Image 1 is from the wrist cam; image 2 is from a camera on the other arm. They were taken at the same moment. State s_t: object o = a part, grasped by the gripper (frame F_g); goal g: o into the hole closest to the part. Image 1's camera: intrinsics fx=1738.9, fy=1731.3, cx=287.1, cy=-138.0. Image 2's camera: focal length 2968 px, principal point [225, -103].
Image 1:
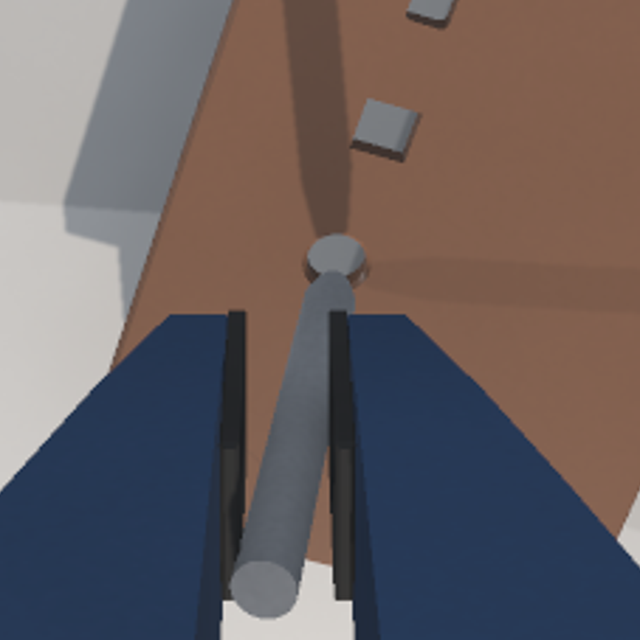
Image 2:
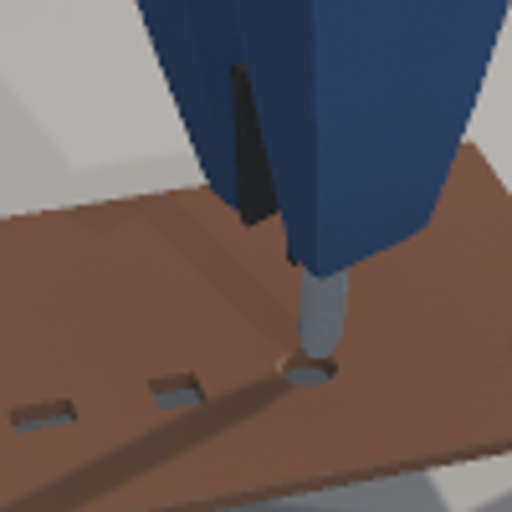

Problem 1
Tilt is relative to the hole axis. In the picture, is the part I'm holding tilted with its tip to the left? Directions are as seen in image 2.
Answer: Yes
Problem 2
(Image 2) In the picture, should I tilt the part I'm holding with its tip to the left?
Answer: No
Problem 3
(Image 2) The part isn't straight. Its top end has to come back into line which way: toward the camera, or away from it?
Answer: away
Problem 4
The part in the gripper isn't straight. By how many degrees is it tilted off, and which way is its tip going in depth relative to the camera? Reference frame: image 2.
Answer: 7.8°, tip away from the camera
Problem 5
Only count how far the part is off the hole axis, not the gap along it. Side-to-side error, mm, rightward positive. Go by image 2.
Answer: 0.9 mm
